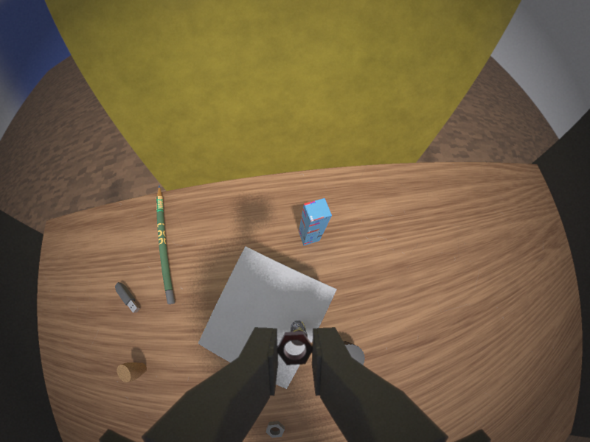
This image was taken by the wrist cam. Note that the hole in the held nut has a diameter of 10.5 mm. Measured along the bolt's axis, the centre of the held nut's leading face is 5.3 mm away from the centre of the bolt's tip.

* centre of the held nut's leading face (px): (294, 345)
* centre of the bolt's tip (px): (298, 337)
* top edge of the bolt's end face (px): (298, 329)
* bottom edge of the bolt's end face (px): (298, 346)
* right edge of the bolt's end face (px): (307, 337)
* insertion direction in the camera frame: [0.00, 0.29, 0.96]
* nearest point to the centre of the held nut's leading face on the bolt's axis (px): (299, 340)
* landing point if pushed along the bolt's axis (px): (294, 343)
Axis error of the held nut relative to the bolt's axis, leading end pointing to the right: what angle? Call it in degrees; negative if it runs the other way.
-0.3
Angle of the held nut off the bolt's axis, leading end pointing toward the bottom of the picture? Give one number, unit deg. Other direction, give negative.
0.2
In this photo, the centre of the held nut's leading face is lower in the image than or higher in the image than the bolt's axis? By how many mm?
lower, 3.3 mm
